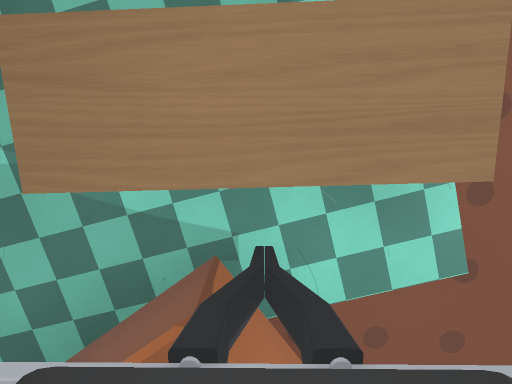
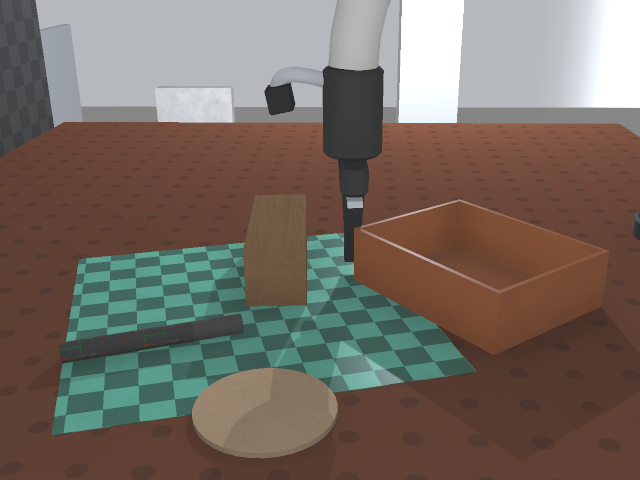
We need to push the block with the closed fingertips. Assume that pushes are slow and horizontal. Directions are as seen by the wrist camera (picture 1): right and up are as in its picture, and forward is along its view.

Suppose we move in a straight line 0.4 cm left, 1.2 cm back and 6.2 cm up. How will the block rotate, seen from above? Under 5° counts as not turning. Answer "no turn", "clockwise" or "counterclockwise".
no turn

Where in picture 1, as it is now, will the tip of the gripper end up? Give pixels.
(255, 126)

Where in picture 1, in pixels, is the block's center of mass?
(253, 106)

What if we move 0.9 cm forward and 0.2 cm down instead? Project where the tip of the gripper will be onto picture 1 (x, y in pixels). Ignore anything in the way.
(263, 261)

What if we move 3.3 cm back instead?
(266, 279)

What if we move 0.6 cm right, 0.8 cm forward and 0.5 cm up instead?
(274, 247)

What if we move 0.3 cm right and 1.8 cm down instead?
(269, 297)
